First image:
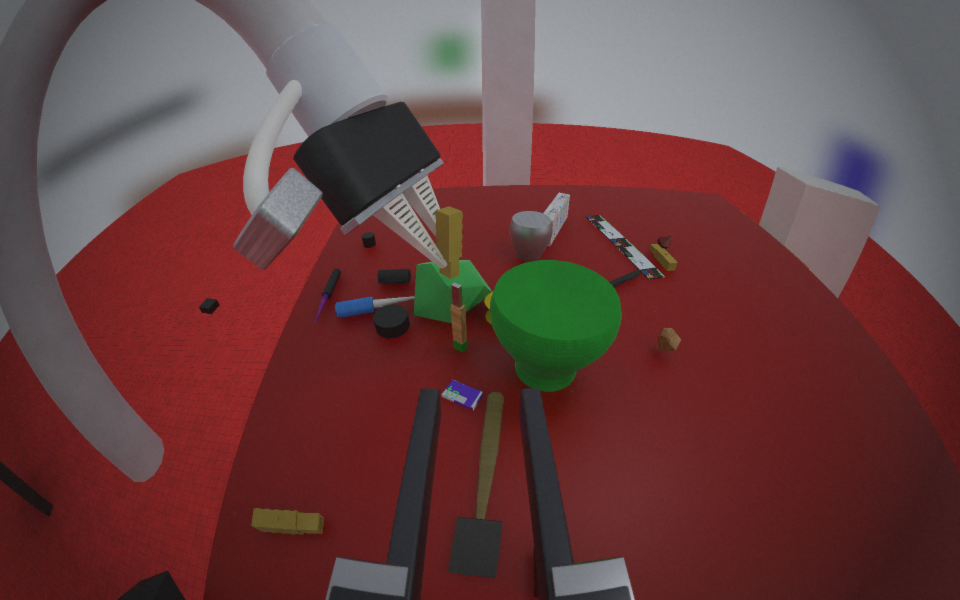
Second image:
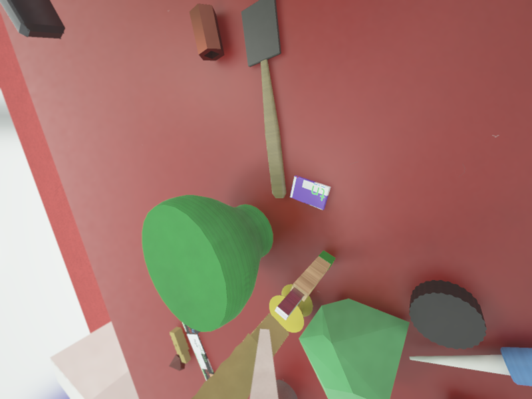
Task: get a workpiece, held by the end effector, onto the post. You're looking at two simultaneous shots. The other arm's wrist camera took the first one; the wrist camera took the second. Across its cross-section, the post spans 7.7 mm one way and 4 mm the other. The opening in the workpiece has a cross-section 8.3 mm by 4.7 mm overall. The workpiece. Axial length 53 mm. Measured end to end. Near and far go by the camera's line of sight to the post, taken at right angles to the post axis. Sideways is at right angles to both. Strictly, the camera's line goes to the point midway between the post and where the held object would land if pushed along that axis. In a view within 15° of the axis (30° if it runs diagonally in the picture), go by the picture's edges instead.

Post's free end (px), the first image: [456, 285]
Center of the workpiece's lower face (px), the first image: [449, 274]
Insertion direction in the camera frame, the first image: [0.01, 0.78, 0.63]
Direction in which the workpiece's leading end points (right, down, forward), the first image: [-0.04, 0.81, 0.58]
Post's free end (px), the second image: [281, 313]
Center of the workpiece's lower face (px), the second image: [276, 327]
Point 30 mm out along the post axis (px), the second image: [247, 354]
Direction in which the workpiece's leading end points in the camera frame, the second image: [0.59, -0.29, 0.75]
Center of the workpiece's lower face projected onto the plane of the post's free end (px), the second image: [288, 311]
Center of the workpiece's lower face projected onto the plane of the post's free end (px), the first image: [450, 286]

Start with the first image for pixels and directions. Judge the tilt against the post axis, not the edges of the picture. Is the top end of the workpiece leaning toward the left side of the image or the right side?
Right side

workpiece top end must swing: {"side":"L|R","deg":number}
{"side":"L","deg":3.3}

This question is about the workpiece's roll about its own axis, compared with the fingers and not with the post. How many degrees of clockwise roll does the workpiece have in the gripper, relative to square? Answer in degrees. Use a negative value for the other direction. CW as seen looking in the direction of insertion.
23.8

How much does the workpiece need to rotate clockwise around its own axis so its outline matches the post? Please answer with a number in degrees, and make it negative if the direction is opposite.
-7.6

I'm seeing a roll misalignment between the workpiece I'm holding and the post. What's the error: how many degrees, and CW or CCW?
7.6° CW

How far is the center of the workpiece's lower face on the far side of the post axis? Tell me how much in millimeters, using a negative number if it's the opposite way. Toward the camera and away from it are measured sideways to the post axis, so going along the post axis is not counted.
-1.3

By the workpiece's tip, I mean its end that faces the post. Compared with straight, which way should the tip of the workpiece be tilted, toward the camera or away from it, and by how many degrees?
Away from the camera, 3.1°

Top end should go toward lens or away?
toward

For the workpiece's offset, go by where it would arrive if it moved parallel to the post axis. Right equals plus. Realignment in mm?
5.1 mm

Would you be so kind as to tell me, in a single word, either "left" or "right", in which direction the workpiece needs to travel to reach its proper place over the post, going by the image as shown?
right
